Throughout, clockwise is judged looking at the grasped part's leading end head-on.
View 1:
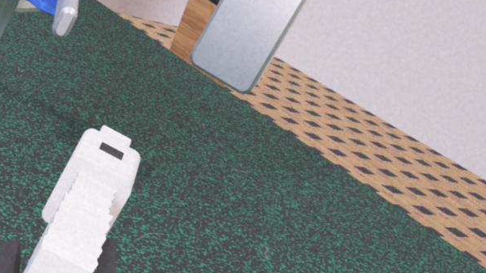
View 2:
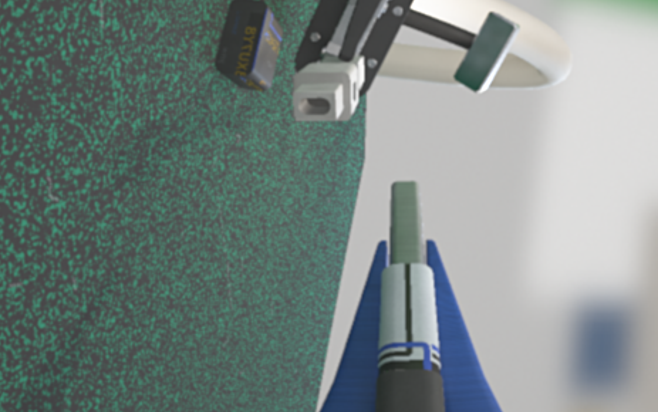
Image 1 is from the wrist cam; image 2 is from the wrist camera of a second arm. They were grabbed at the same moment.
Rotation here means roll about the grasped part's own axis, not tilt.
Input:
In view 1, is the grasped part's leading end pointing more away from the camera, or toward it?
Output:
away
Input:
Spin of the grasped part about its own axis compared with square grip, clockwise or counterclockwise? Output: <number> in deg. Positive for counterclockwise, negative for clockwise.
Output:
+27.1
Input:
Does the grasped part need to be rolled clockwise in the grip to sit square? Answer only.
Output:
yes
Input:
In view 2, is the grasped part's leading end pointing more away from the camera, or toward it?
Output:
toward
